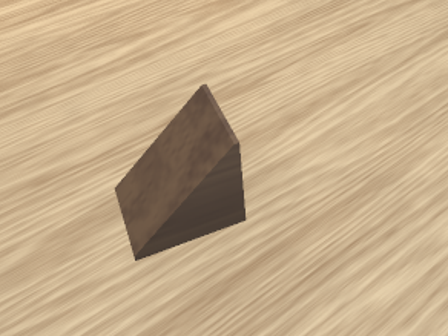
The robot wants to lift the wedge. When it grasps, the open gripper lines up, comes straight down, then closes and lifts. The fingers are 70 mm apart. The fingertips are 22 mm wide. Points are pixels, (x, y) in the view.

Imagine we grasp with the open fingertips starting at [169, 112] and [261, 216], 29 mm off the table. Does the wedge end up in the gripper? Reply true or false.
true
